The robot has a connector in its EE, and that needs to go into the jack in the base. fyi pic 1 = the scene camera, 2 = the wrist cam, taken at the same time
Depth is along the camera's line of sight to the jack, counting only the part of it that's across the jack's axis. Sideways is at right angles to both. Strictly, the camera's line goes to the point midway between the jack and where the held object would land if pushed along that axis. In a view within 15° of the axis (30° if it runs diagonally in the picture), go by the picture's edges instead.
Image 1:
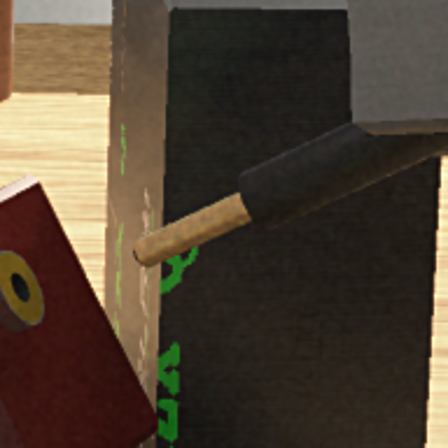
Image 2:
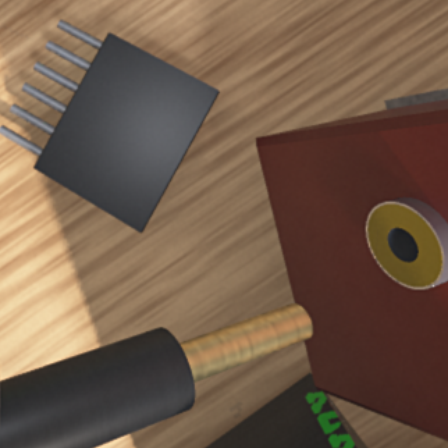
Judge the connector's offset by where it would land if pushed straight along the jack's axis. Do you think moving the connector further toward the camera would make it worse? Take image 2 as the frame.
No
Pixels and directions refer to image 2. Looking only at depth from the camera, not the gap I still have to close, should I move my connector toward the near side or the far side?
Toward the near side.
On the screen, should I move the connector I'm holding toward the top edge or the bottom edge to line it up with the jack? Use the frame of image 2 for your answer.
top
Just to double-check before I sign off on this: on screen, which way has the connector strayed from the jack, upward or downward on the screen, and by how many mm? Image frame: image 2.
Downward, 4 mm
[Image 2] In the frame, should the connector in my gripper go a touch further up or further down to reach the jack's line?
up
